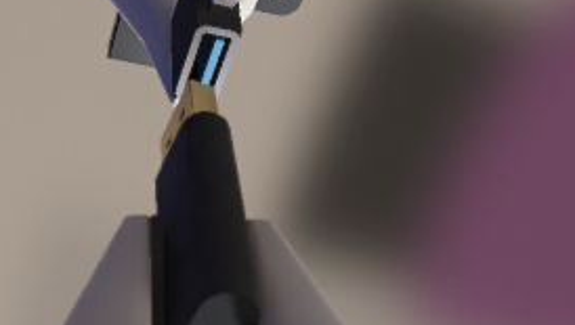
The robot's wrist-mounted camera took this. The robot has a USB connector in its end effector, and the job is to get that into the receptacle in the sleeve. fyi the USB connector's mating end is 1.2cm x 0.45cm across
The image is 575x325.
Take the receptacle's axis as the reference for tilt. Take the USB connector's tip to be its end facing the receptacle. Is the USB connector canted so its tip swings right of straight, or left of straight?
Left
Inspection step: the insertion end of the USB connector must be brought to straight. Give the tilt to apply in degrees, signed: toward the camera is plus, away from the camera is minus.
6°
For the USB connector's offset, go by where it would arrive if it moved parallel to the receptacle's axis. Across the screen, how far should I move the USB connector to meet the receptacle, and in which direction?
3.6 mm to the right
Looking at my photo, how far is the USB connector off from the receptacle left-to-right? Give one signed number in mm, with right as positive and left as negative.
-3.6 mm
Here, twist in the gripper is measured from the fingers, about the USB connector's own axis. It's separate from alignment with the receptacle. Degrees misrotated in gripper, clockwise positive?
+19°
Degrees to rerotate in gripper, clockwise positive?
-19°
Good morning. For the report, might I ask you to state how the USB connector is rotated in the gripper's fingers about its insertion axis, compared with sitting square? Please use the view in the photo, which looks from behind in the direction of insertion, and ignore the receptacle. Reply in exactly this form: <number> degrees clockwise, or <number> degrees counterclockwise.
19 degrees clockwise
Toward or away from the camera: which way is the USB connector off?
Away from the camera
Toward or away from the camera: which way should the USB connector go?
Toward the camera
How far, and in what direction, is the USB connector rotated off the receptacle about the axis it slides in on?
7 degrees clockwise
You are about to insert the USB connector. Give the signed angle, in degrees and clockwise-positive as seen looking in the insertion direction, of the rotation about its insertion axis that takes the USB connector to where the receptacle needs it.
-7°
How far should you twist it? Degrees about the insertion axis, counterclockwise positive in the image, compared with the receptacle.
+7
